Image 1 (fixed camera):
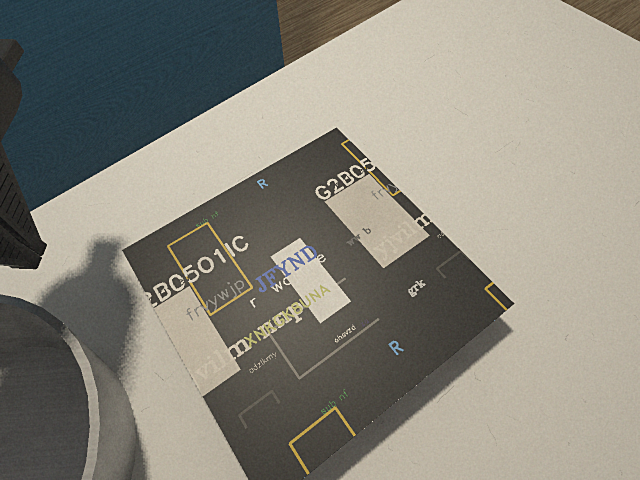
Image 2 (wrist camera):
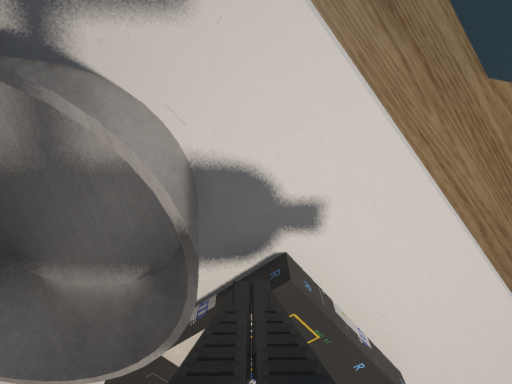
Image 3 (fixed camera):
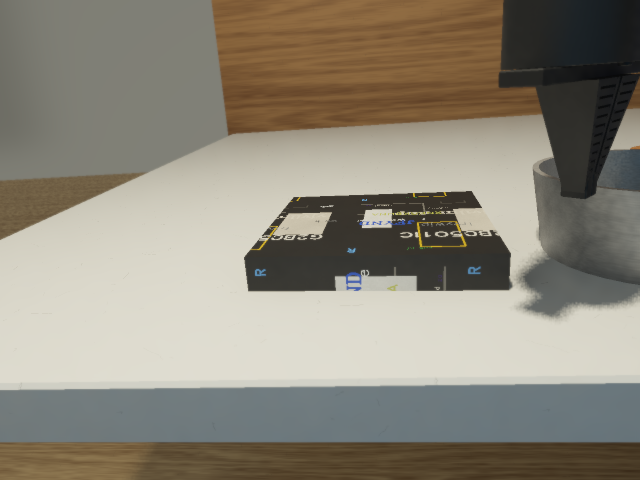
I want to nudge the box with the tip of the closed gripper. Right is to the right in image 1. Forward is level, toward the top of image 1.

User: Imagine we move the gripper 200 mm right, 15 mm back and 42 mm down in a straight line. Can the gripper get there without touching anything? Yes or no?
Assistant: No
